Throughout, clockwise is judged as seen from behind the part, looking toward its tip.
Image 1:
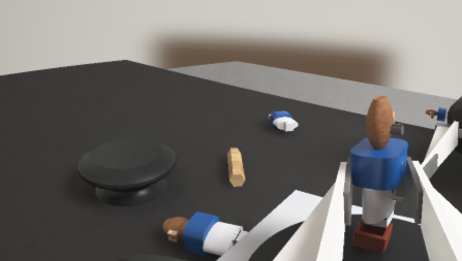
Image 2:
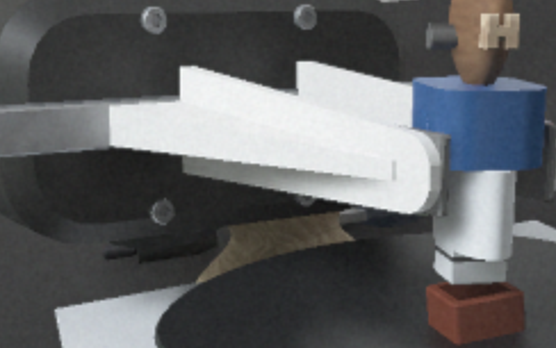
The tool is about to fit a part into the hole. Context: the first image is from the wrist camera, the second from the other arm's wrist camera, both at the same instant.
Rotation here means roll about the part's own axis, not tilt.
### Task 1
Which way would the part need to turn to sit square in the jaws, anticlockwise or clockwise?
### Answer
Anticlockwise

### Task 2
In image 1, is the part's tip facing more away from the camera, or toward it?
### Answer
Away
